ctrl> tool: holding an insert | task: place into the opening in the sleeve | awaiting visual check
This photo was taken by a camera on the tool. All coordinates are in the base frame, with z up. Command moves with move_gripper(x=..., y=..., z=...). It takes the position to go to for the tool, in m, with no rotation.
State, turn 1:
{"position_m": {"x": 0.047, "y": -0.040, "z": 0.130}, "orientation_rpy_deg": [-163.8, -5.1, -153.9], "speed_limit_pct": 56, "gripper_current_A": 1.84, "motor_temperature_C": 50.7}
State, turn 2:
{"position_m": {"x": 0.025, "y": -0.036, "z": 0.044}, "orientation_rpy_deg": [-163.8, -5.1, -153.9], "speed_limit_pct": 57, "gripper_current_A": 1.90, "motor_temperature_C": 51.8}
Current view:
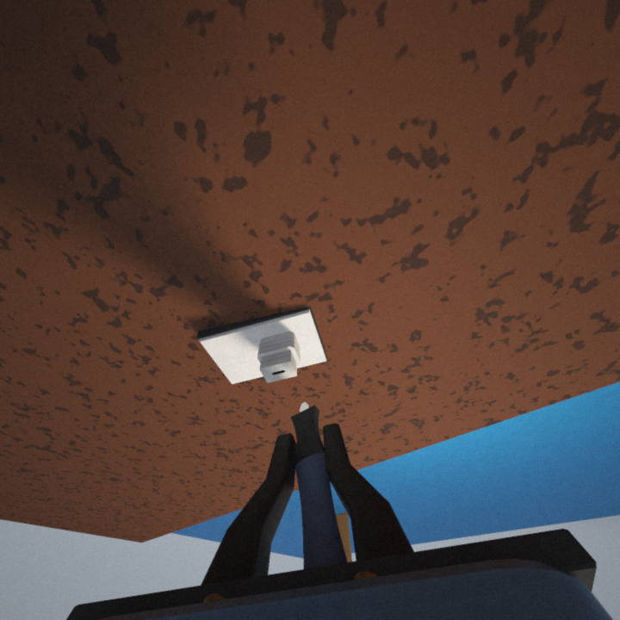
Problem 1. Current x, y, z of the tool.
{"x": 0.025, "y": -0.036, "z": 0.044}
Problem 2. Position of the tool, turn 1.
{"x": 0.047, "y": -0.040, "z": 0.130}
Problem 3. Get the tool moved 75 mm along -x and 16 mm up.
move_gripper(x=-0.050, y=-0.036, z=0.060)
